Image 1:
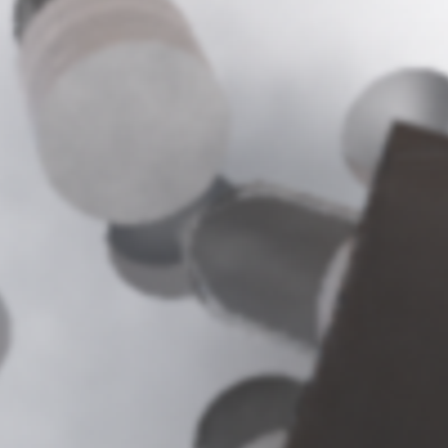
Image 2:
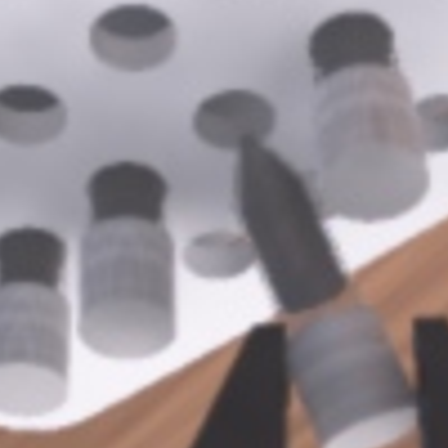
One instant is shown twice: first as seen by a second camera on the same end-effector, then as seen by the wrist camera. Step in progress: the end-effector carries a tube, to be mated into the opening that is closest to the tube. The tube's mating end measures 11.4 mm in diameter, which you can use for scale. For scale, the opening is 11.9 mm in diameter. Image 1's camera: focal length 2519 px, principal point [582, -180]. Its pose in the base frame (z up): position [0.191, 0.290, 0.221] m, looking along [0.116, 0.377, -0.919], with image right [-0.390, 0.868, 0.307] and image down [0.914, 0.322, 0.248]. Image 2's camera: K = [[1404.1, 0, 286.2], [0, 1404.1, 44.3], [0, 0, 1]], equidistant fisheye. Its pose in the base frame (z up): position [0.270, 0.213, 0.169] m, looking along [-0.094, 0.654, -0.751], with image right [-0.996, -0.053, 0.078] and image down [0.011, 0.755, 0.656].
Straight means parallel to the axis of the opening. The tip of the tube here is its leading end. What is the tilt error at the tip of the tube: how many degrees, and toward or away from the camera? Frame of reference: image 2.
14° toward the camera
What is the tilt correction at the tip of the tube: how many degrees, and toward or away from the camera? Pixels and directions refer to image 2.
14° away from the camera
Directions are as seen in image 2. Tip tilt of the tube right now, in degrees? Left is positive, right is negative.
+16°
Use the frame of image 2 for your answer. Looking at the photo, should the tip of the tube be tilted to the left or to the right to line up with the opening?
To the right.
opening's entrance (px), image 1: [178, 233]
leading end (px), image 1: [192, 233]
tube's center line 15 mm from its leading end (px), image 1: [282, 264]
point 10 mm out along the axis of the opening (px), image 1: [198, 283]
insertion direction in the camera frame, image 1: [-0.31, -0.25, 0.92]
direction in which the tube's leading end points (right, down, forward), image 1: [-0.59, -0.03, 0.81]
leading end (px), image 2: [245, 135]
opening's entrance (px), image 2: [234, 120]
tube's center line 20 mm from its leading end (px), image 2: [296, 256]
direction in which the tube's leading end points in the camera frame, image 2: [-0.36, -0.77, 0.53]
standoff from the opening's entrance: 2.8 mm
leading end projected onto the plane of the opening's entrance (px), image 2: [244, 121]
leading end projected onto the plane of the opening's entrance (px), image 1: [187, 219]
